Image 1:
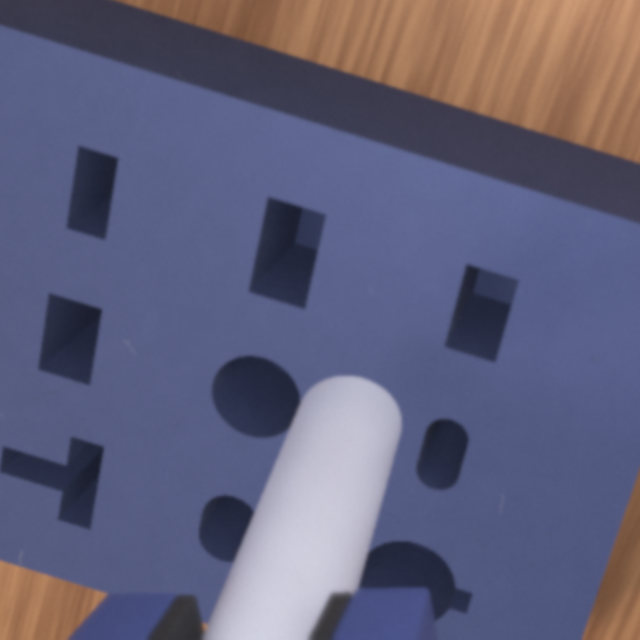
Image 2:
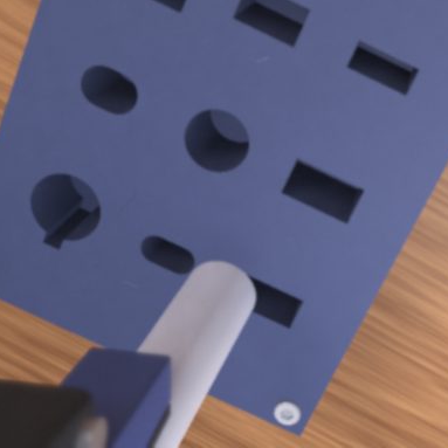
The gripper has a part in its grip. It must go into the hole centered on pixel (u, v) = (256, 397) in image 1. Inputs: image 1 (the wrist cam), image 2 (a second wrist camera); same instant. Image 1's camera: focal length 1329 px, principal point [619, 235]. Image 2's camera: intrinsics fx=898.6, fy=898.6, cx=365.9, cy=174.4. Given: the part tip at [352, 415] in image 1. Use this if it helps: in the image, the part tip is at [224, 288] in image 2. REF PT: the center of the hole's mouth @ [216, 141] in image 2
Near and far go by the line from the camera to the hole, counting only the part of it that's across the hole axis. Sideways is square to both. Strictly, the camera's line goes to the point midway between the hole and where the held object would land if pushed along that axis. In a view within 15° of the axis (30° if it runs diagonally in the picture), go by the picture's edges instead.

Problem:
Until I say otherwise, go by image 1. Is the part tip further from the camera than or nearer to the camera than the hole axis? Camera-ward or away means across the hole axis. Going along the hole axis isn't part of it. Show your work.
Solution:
Image 1: tip at [352, 415], hole at [256, 397]
Image 2: tip at [224, 288], hole at [216, 141]
Let g be the gap along the axis, d the offset away from image 1's camera, and s the offset to the right in image 1
s ≈ 12.8 mm
In image 1 it looks -5.5 mm out along the axis: 0.56 g + 0.83 d - 0.04 s = -5.5
In image 2 it looks 19.7 mm across the axis (right is positive): -1.0 d - 0.07 s = 19.7
Solving: g = 21.6 mm, d = -20.6 mm
Answer: nearer
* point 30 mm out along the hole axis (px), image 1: [176, 498]
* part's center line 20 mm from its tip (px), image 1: [321, 502]
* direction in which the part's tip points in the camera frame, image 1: [0.00, -0.41, 0.91]
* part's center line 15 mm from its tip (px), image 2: [197, 331]
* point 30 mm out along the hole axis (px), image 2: [174, 191]
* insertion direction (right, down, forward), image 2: [0.10, -0.34, 0.94]
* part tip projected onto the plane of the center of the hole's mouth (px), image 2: [248, 243]
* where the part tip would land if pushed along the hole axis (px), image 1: [393, 347]
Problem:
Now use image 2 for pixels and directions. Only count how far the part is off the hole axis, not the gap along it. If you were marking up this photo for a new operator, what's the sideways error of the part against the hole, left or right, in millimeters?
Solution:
Right, 5.8 mm
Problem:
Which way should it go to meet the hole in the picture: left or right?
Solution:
Left
